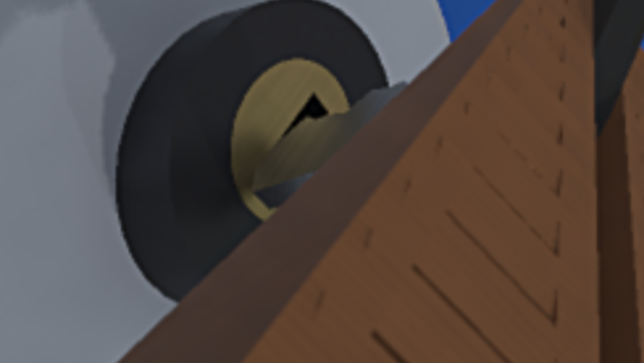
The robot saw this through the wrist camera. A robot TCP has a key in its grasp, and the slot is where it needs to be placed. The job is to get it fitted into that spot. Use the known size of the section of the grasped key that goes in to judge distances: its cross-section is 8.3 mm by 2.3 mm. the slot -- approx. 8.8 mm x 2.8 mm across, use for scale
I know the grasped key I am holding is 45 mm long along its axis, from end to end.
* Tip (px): (273, 165)
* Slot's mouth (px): (294, 139)
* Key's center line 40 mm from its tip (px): (566, 63)
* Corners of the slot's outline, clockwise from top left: (313, 91), (328, 112), (275, 190), (257, 168)
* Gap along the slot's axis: 0 mm
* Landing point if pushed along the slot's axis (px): (270, 166)
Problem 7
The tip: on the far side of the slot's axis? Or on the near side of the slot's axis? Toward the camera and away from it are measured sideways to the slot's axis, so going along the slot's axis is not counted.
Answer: Near side
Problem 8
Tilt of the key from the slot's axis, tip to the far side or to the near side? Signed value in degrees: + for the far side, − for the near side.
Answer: 10
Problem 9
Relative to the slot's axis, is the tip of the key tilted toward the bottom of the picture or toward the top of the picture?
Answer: Down
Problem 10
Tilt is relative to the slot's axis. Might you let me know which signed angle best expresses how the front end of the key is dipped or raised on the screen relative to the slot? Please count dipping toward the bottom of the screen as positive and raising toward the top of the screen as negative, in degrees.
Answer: +4°
